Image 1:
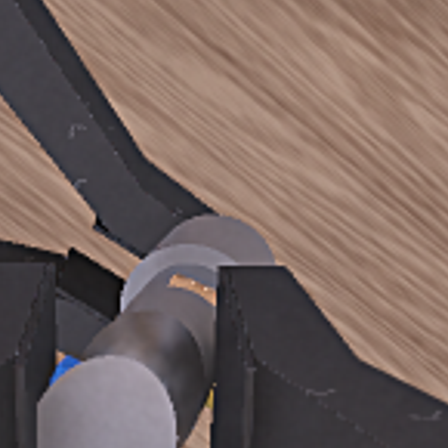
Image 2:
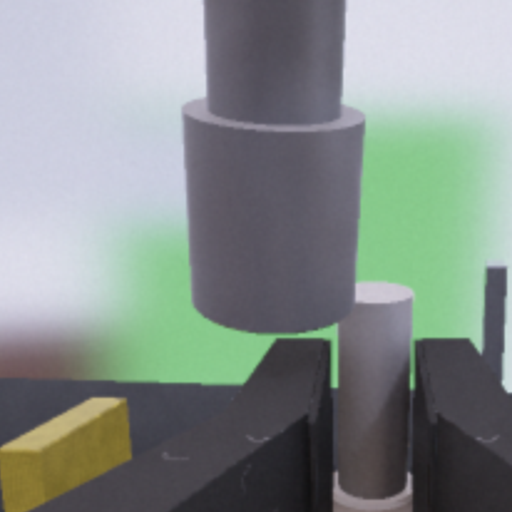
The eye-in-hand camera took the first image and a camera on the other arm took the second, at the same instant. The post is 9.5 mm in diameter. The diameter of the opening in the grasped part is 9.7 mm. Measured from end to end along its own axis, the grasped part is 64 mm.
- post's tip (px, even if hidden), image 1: (231, 372)
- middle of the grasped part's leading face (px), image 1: (215, 276)
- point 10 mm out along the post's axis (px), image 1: (230, 397)
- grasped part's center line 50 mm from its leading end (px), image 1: (134, 398)
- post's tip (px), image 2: (375, 292)
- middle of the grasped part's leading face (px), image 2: (273, 301)
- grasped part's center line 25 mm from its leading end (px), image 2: (275, 58)
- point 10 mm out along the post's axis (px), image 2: (376, 210)
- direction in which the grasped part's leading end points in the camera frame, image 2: [-0.07, 0.86, 0.51]
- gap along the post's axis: 1.9 mm
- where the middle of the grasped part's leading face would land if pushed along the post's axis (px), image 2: (274, 317)
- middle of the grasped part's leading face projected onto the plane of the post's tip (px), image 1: (215, 272)

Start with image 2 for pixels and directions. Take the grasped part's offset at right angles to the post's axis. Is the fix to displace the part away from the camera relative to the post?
Yes

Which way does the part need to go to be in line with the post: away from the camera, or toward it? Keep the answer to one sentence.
It needs to go away from the camera.

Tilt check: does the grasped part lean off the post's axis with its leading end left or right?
left

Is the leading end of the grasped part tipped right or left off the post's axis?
left

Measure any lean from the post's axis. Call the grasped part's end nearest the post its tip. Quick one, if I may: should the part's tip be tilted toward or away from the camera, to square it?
Toward

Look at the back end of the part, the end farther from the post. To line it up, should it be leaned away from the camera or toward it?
Away

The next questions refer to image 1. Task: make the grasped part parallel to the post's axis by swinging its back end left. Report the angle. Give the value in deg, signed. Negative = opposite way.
-7.0

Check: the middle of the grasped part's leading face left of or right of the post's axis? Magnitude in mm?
left, 3.8 mm

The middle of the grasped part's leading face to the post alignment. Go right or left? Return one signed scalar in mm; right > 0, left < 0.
3.8
